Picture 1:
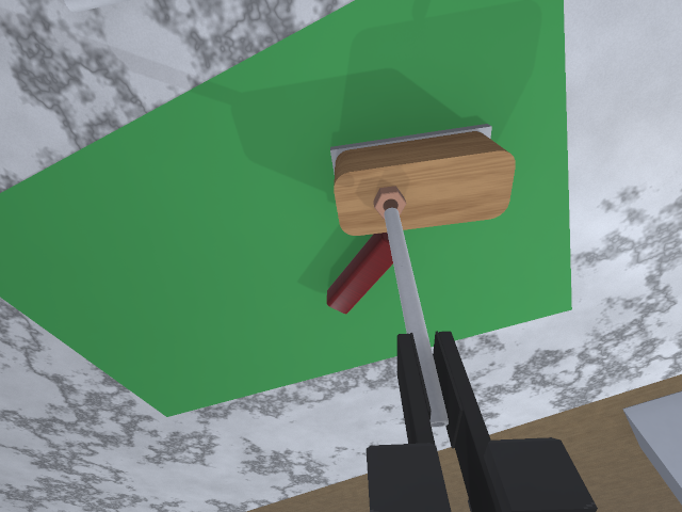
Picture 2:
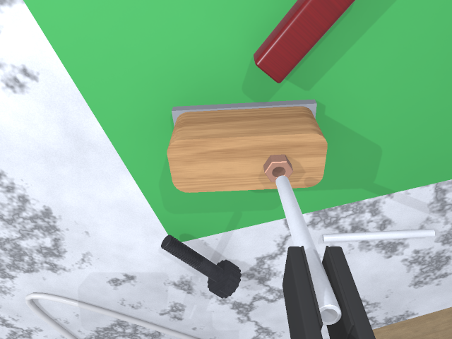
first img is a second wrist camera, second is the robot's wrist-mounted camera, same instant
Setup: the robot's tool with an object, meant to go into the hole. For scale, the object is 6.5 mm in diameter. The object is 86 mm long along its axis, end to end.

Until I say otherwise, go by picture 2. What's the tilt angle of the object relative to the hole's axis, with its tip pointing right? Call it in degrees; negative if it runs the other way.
-3

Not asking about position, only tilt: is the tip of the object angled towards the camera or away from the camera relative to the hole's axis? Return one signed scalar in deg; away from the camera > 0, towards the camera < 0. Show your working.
Tip at [282, 181]
50 mm back along its center line: [301, 236]
If it were straight, that would be at [300, 262]
The difference has a component of 21.9 px towards the camera
At about 1.84 px/mm, that's 21.9 / 1.84 = 11.9 mm
Its back end leans asin(11.9 / 50) = 14° that way, so its tip points away from the camera
Final answer: +14

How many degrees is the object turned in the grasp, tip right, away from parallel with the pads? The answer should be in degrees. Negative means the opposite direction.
+1
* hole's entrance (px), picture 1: [390, 206]
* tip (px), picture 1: [391, 213]
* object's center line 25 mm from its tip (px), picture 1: [400, 255]
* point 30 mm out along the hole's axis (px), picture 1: [400, 240]
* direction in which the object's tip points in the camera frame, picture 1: [-0.04, -0.75, 0.66]
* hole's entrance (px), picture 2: [278, 172]
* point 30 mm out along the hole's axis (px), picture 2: [287, 211]
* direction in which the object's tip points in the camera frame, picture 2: [0.02, -0.36, 0.93]
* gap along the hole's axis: 7.6 mm
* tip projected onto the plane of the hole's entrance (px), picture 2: [280, 172]
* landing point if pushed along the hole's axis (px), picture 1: [389, 205]

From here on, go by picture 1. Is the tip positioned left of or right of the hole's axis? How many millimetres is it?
left, 0.6 mm
